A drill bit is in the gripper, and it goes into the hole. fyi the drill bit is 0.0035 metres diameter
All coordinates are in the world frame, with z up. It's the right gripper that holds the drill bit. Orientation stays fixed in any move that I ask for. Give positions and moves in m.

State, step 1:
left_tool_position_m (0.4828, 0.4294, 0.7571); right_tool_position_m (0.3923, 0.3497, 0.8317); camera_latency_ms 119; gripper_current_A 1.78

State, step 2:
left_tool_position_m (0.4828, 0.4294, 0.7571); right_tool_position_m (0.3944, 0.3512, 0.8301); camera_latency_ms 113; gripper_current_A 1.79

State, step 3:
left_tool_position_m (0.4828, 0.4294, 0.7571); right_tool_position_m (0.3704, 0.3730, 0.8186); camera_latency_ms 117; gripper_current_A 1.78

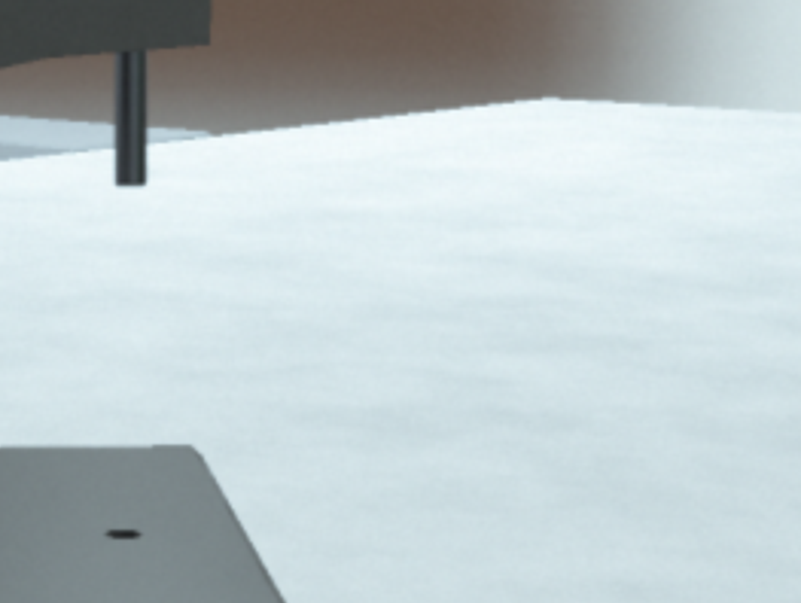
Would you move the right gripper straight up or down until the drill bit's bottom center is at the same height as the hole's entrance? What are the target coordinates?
(0.3704, 0.3730, 0.7817)
